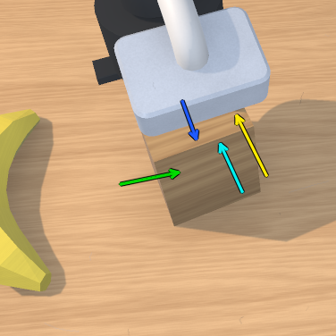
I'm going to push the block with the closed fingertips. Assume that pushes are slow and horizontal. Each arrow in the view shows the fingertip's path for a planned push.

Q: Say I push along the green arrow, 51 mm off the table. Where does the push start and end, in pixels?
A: From (120, 184) to (178, 172)

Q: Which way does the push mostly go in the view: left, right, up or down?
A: right

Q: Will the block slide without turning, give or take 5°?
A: No
